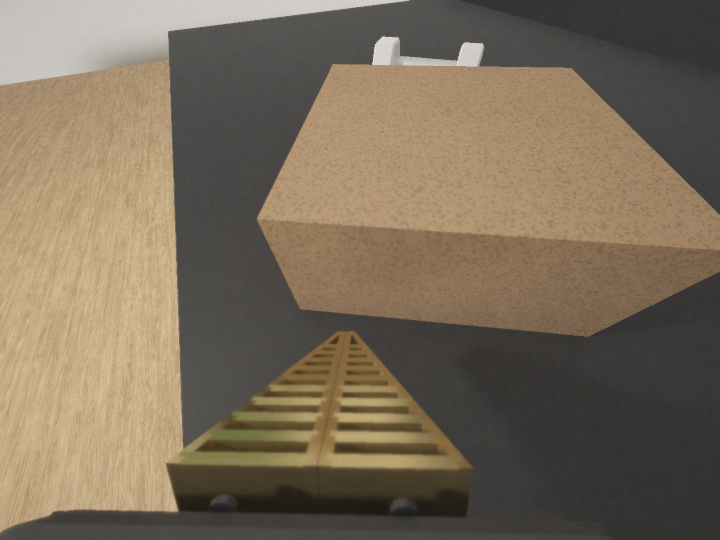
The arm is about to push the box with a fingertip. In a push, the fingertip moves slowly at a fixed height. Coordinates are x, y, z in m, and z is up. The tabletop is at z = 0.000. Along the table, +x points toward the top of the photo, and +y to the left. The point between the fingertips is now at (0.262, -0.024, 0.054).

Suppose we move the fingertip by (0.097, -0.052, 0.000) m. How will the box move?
It slides along with almost no turn.

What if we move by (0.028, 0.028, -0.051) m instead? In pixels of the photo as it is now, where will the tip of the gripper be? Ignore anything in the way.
(315, 329)

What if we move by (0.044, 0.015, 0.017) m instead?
(320, 257)
